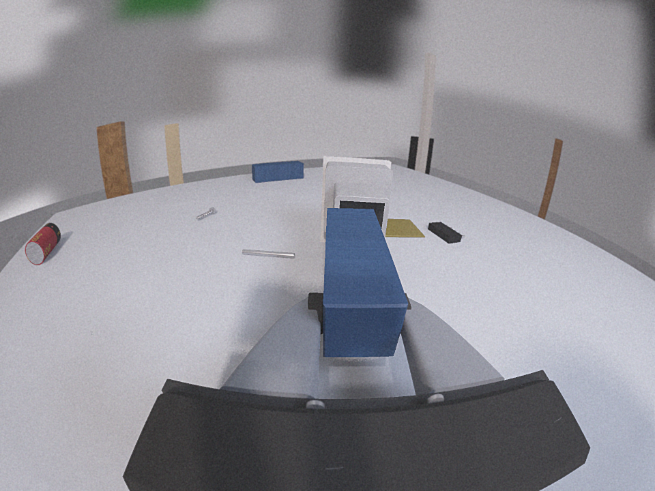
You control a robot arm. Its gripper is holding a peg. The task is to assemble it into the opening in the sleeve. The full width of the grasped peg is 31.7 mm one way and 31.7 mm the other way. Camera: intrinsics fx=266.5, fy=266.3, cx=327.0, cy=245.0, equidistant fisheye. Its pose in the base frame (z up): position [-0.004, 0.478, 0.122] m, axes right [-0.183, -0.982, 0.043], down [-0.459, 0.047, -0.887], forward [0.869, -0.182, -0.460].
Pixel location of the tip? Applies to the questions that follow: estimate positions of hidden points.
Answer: (349,228)
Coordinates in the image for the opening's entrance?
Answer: (360,222)
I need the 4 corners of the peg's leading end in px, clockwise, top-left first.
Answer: (328,208), (371,209), (368,247), (327,246)
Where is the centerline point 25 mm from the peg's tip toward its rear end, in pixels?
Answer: (351,246)
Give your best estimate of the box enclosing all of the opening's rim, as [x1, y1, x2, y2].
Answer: [337, 200, 384, 243]
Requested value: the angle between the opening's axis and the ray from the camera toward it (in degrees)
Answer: 23
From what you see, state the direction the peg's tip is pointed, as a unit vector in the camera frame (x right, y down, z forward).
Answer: [0.01, -0.48, 0.88]
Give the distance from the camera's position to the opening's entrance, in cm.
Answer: 19.4 cm
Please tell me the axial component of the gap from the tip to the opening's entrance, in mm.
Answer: 6.1
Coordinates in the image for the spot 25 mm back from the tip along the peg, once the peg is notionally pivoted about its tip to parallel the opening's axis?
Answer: (351,245)
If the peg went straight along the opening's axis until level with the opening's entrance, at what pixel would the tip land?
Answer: (348,225)
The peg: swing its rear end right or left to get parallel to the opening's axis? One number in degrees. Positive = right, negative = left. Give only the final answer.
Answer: 0
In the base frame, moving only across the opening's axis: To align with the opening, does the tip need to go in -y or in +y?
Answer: -y
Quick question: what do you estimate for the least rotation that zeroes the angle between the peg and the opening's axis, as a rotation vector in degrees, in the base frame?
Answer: [0, 2, 0]
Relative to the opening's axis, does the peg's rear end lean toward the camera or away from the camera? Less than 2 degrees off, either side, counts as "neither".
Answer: neither
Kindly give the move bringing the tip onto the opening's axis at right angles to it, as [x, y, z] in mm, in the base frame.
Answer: [-1.7, -8.3, 2.6]
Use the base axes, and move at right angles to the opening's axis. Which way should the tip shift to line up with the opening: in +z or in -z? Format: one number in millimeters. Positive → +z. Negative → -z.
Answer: 2.6
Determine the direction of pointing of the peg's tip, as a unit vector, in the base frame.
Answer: [0.98, -0.20, 0.03]
